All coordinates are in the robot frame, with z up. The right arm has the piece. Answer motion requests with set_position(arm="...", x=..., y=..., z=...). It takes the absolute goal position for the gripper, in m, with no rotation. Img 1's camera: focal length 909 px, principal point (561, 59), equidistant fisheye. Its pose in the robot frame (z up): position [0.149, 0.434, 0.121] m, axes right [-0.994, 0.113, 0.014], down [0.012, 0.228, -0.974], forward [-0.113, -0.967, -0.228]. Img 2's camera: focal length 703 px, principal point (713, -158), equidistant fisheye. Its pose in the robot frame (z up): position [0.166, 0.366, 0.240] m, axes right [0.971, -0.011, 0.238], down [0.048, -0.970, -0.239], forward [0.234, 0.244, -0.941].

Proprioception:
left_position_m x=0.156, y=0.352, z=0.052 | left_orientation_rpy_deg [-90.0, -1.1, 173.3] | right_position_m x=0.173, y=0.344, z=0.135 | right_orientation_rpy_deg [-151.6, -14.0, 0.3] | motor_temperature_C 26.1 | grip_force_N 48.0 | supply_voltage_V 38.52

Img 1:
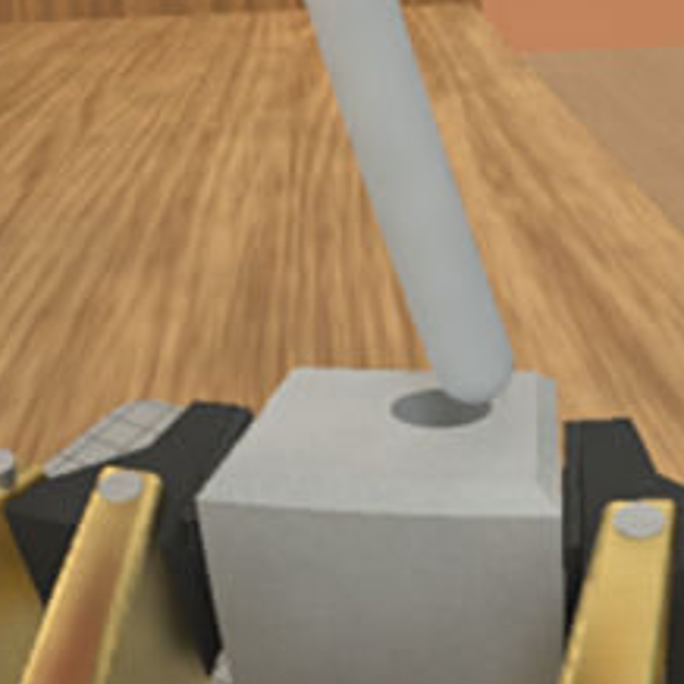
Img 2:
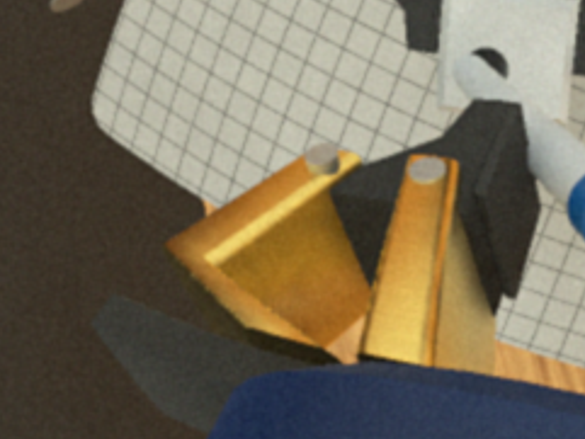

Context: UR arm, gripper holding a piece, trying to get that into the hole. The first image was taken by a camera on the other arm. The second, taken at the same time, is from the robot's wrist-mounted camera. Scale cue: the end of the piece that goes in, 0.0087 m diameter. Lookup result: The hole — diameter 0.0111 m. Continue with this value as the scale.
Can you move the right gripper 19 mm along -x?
set_position(arm="right", x=0.154, y=0.344, z=0.135)

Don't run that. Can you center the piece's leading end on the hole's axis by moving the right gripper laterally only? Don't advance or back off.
set_position(arm="right", x=0.178, y=0.344, z=0.135)
